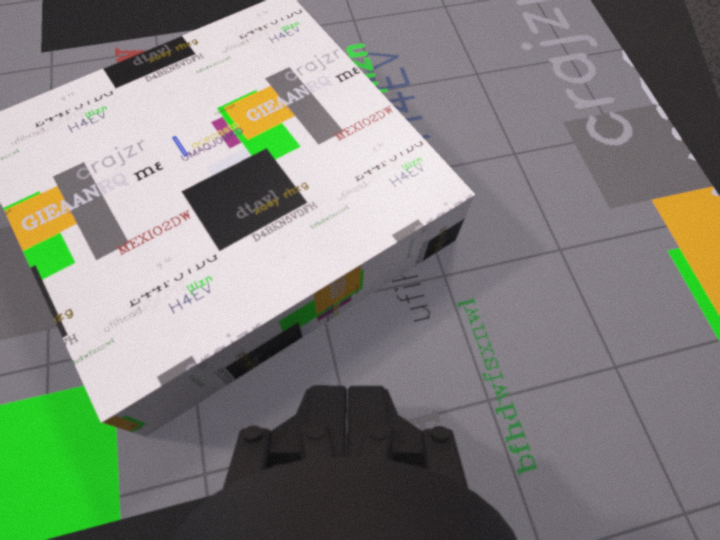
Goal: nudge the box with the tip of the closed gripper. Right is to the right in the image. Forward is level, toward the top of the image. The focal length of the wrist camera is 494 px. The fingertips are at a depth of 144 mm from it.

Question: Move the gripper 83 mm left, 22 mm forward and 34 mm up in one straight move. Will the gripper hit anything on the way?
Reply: Yes

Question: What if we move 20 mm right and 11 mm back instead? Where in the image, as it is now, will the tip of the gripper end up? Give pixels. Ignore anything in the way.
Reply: (418, 459)

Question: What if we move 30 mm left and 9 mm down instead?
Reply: (249, 422)

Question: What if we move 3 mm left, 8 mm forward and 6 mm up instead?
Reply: (336, 386)

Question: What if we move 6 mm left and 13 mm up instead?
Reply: (322, 410)
